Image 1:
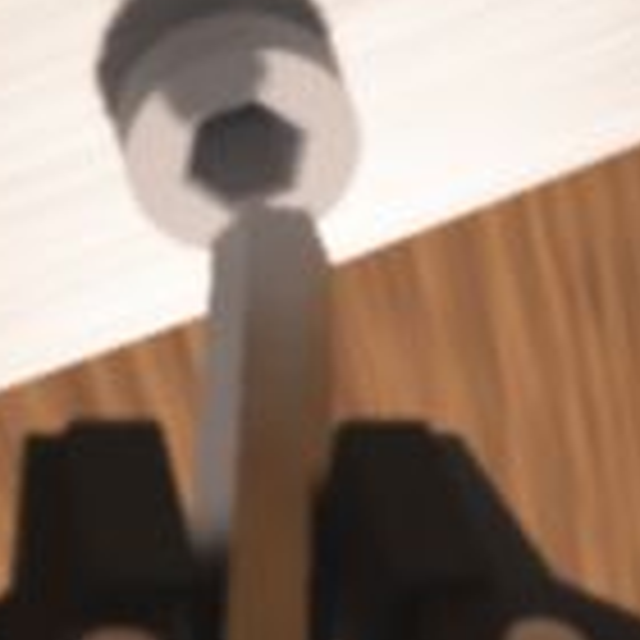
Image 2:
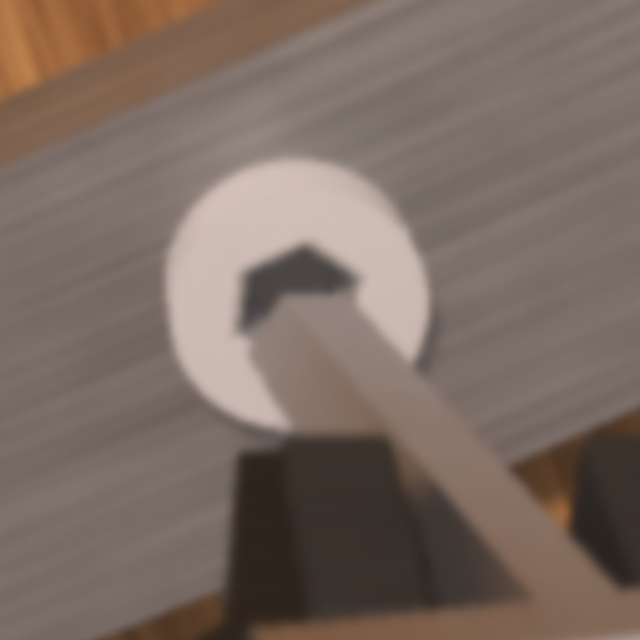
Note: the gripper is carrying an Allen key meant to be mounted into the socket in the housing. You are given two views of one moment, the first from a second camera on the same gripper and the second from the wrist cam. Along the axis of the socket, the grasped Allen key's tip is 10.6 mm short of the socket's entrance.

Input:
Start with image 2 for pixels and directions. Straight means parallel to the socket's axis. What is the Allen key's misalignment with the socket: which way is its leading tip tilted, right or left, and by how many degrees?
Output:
Left, 11 degrees

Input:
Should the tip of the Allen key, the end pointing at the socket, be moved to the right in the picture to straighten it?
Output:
Yes
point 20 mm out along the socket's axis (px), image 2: (330, 424)
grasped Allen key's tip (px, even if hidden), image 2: (308, 346)
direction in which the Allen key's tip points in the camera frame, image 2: [-0.24, -0.24, 0.94]
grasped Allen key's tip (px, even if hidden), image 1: (271, 244)
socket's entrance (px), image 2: (300, 311)
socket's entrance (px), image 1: (244, 155)
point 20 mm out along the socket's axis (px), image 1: (287, 295)
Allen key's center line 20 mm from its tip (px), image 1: (266, 410)

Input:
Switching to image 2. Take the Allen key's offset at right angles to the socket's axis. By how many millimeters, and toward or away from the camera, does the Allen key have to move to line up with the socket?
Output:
1.8 mm away from the camera.
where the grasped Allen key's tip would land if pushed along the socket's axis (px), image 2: (293, 290)
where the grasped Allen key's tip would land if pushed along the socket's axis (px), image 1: (249, 173)
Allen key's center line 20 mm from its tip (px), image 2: (397, 455)
